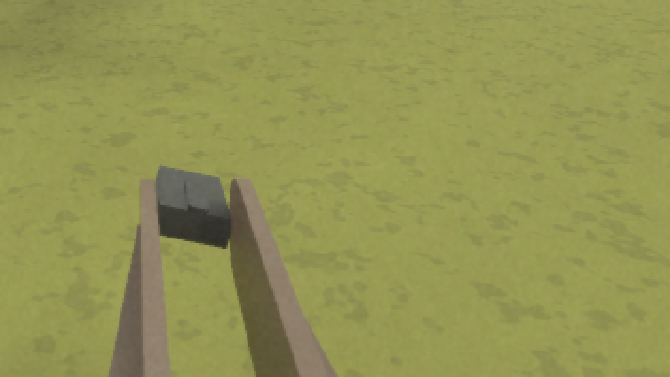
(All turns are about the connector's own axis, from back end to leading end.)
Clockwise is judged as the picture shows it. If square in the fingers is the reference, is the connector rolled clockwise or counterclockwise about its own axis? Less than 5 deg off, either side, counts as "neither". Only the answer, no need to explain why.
clockwise

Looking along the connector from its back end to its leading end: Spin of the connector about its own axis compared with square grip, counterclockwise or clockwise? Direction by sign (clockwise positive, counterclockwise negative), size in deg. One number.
+14

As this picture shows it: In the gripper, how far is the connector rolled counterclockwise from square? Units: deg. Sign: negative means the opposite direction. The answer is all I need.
-14
